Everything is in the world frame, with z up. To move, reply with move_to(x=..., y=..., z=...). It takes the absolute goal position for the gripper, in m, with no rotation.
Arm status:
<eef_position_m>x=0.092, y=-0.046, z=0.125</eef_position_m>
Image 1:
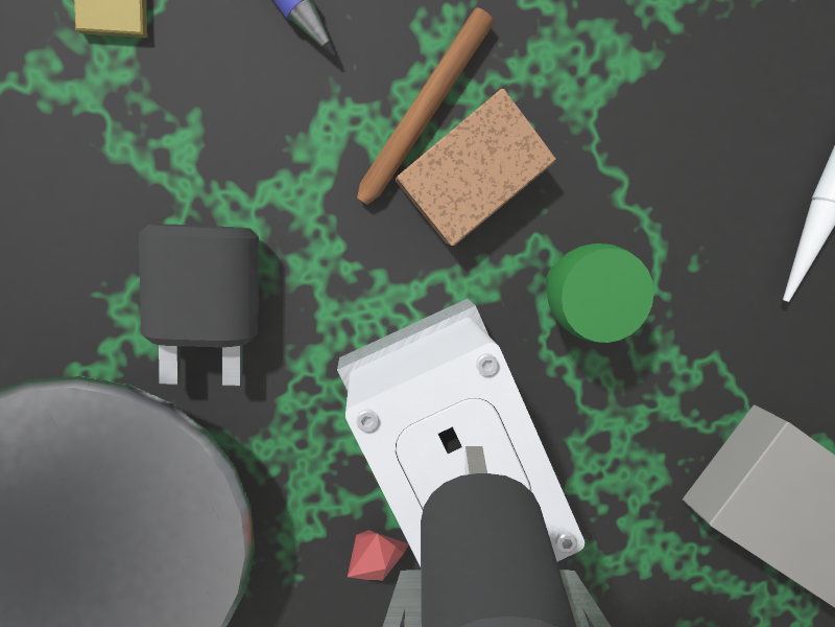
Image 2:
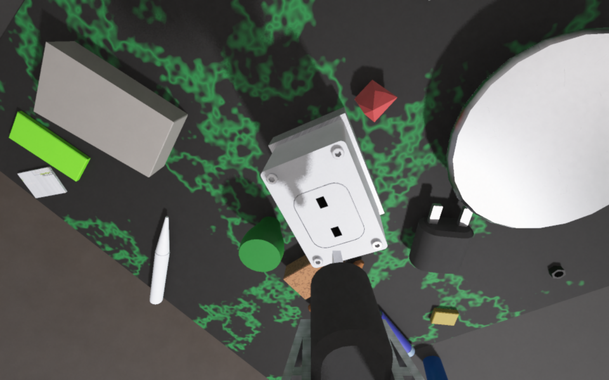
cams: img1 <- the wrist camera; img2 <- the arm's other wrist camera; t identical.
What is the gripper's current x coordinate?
0.092
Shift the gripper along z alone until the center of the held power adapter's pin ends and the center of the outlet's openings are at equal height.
move_to(x=0.092, y=-0.046, z=0.090)
